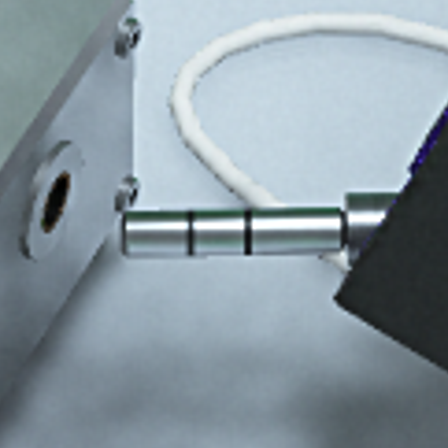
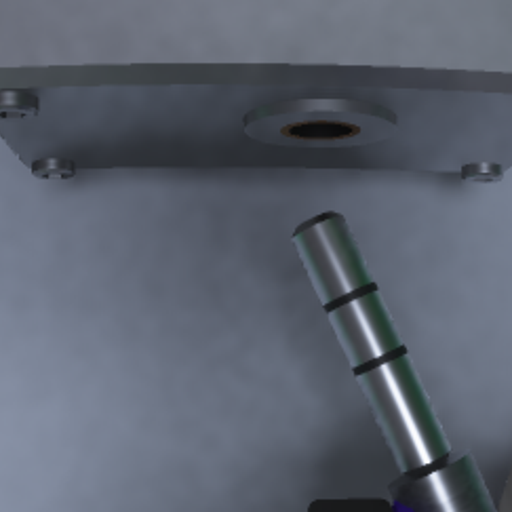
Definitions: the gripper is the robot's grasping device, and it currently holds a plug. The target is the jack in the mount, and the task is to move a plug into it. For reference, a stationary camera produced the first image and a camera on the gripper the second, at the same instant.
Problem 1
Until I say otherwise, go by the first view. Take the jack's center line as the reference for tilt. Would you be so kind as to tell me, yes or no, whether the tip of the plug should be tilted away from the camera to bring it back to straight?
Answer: Yes

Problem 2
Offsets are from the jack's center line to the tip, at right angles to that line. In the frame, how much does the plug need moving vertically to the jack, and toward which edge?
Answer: 1.3 mm, toward the top edge

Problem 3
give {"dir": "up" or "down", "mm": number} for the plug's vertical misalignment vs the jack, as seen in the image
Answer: {"dir": "down", "mm": 1.3}

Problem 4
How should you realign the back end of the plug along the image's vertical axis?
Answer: Tilt it down
